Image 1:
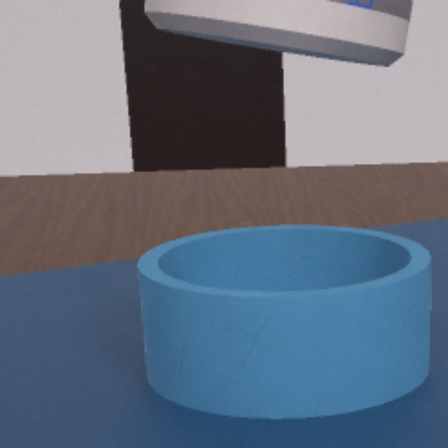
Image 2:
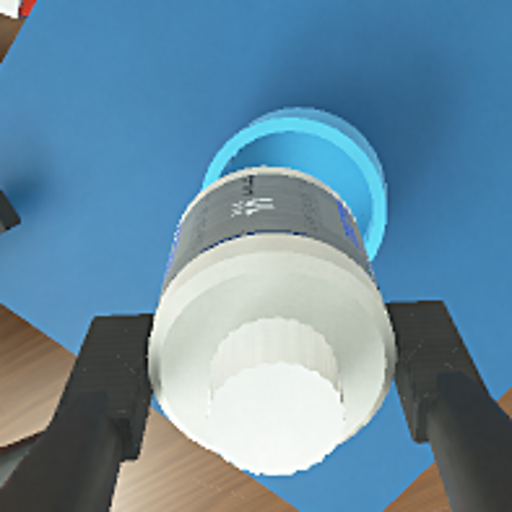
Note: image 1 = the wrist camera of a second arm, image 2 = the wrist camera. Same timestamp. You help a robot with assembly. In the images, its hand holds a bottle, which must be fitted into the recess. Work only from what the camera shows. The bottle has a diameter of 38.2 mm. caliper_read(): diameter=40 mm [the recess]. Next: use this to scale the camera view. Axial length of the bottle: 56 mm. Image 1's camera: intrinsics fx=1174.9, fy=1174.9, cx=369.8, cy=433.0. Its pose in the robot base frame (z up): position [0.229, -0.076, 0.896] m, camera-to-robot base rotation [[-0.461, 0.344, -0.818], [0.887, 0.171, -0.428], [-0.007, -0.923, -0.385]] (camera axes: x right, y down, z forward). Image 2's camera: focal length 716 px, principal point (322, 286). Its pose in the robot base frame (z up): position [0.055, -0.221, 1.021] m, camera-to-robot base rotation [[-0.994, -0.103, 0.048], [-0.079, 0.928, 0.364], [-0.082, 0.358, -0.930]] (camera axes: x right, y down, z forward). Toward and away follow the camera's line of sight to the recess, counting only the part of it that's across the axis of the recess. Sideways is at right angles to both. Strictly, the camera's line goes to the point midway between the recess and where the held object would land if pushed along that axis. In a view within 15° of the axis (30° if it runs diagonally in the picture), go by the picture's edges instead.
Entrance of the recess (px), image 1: (285, 257)
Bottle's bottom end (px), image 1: (274, 48)
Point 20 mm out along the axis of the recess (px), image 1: (280, 128)
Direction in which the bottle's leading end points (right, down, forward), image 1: [-0.15, 0.95, 0.27]
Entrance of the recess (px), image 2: (292, 213)
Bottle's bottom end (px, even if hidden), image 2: (268, 253)
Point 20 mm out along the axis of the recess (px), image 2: (281, 237)
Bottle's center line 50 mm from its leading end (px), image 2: (275, 397)
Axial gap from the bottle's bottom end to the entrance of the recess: 3.2 cm
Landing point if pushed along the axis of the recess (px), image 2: (288, 212)
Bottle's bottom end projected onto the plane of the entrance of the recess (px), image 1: (282, 258)

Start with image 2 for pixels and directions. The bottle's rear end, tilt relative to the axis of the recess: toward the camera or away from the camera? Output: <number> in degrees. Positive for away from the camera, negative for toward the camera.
1

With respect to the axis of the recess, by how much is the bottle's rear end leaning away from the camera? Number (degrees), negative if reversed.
1

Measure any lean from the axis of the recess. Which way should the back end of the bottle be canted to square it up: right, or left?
It should be canted left.

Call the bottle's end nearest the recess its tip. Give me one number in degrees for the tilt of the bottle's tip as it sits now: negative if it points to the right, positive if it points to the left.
+11°

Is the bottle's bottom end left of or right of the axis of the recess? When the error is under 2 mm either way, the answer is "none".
none

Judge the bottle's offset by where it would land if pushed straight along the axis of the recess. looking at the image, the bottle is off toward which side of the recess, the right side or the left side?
the left side
